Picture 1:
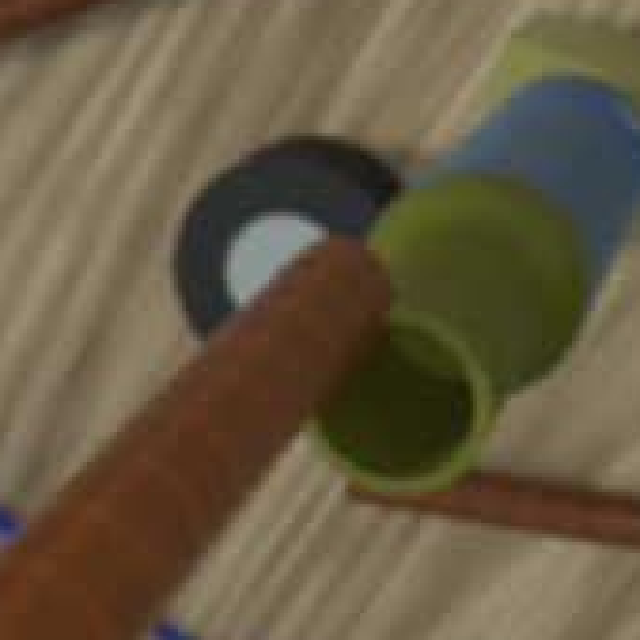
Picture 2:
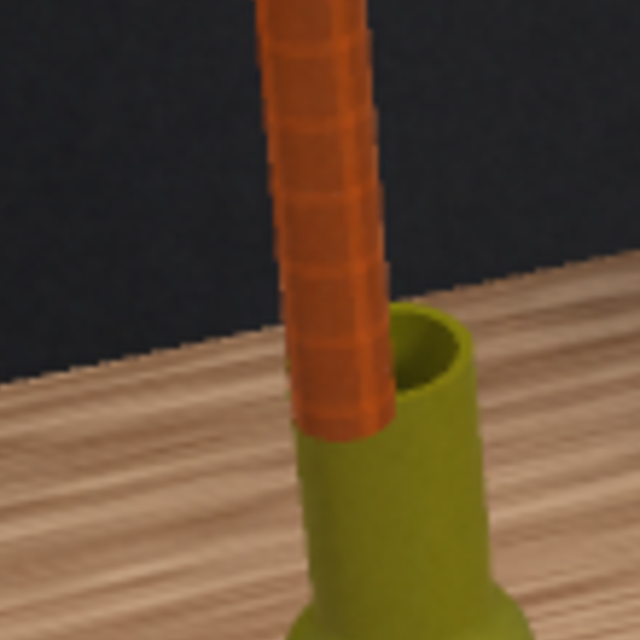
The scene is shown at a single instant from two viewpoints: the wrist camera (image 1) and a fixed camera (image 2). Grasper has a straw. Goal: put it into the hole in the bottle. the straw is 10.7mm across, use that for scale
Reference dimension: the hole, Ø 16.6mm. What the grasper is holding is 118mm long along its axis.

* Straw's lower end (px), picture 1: (339, 290)
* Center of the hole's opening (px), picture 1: (391, 401)
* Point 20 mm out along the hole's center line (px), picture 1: (336, 480)
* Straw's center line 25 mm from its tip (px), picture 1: (256, 382)
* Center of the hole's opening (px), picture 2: (379, 352)
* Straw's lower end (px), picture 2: (344, 413)
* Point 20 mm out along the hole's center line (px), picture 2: (363, 186)
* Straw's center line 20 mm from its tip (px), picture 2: (330, 243)
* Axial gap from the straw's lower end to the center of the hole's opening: 0.3 mm
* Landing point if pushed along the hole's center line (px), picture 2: (344, 415)
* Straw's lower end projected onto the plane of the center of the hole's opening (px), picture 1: (340, 289)
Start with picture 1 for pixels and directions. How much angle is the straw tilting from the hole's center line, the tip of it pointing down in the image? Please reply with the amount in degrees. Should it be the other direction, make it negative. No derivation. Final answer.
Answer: -1
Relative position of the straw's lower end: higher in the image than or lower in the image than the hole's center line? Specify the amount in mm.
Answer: 11.2 mm higher
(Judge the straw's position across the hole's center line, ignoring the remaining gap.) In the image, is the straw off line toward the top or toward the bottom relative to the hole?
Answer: Toward the top
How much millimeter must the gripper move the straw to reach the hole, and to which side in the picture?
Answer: 4.4 mm to the right
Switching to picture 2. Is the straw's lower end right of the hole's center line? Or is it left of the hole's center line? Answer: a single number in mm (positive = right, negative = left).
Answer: -4.2
